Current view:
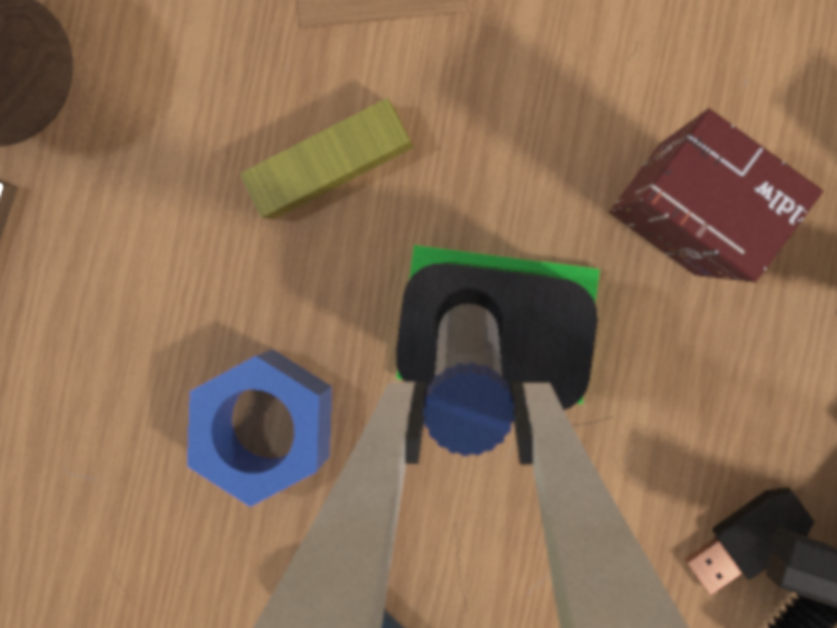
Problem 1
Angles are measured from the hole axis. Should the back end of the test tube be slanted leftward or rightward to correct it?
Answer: It should be slanted leftward.
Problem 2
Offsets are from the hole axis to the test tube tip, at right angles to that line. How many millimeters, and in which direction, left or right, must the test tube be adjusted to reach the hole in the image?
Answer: 1 mm, left
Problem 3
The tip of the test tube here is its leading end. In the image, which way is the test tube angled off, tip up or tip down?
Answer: Tip up
